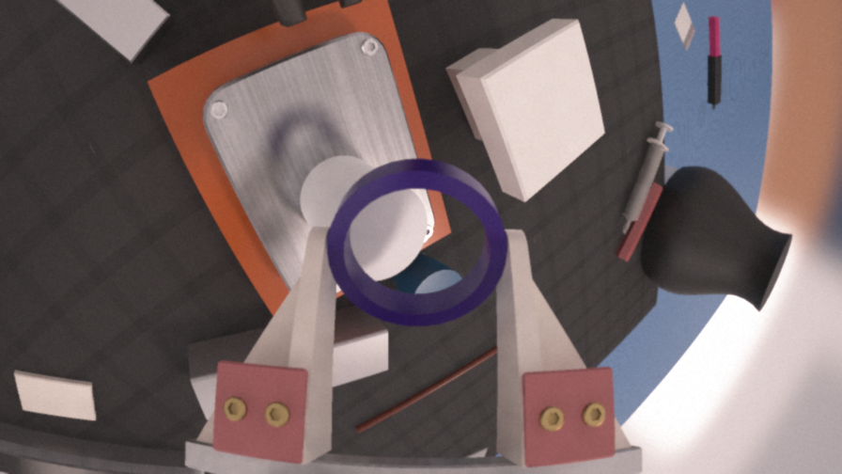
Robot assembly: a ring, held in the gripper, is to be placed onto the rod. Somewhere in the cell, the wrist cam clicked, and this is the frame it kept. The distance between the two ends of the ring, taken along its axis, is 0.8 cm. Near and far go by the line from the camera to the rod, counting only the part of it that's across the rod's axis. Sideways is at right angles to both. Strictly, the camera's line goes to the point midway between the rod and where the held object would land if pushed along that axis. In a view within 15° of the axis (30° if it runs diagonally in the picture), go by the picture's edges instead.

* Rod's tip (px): [382, 234]
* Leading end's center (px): [417, 238]
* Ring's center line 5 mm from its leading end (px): [417, 250]
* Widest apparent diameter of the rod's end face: 105 px
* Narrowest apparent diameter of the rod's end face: 87 px
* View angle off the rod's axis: 34.3 deg
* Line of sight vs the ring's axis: 28.9 deg
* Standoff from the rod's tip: 12.6 mm
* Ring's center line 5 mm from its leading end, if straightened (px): [428, 248]
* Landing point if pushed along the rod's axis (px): [391, 218]
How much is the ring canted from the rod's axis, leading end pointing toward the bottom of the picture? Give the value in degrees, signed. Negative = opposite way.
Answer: -23.4
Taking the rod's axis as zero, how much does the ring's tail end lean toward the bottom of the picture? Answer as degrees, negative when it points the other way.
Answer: 23.4
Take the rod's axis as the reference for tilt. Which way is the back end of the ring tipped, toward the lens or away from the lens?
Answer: Toward the lens
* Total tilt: 29.8 deg
